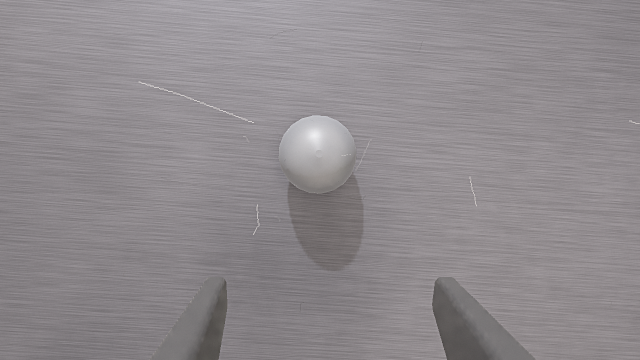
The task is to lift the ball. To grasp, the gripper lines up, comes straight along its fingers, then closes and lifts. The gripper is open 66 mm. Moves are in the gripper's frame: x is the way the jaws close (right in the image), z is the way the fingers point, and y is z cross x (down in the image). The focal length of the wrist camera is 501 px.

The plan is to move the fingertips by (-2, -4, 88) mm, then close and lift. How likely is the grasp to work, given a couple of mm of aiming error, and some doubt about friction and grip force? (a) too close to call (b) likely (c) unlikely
a

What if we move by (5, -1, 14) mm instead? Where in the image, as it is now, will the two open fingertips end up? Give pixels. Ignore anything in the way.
(247, 268) and (438, 268)

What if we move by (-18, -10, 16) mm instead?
(177, 240) and (372, 240)
